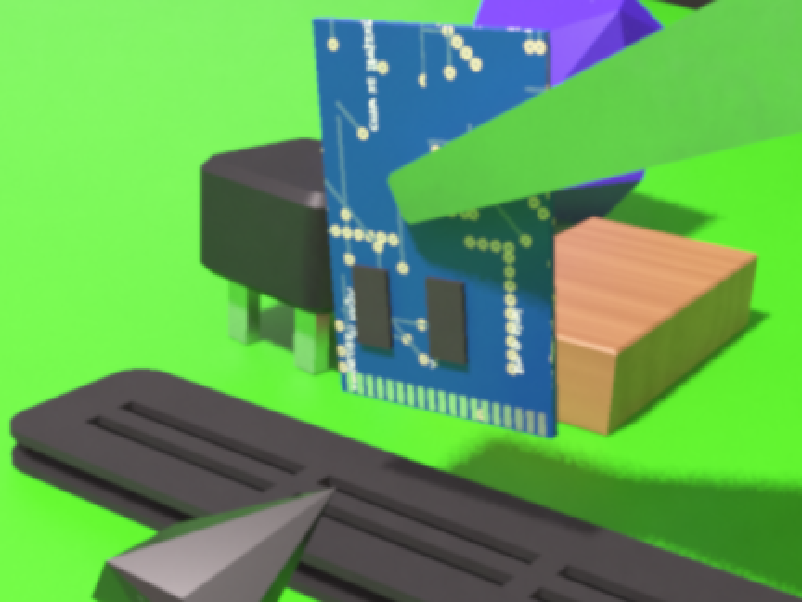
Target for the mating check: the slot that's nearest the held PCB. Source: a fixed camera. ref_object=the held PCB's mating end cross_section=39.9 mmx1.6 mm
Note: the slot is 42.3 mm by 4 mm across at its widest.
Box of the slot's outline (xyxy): [315, 475, 542, 564]
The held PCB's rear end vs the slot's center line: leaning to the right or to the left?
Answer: Left
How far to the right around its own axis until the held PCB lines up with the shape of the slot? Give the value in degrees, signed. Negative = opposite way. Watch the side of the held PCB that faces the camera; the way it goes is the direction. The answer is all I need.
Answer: 0
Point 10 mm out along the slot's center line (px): (428, 463)
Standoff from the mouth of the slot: 19.7 mm
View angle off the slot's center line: 62°
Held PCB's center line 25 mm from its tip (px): (437, 263)
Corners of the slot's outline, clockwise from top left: (315, 483), (329, 475), (542, 554), (529, 564)
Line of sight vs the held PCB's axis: 66°
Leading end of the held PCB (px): (445, 412)
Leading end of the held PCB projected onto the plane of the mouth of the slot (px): (437, 521)
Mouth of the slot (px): (424, 517)
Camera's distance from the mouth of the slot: 24.4 cm
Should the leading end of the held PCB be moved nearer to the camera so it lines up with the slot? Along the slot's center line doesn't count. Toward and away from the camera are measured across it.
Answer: No
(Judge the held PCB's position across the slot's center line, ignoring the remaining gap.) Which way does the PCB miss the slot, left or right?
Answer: right
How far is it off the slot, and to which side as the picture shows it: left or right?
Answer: 2.1 mm to the right
